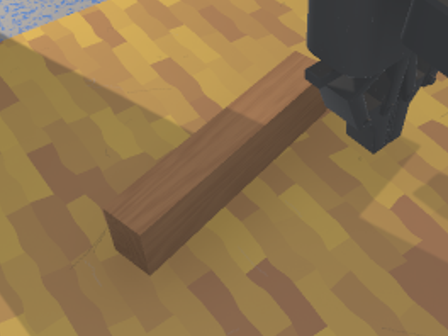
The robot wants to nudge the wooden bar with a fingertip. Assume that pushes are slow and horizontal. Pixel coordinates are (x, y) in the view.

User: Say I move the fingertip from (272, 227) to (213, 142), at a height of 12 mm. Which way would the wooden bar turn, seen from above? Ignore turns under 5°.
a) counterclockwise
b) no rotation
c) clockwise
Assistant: c
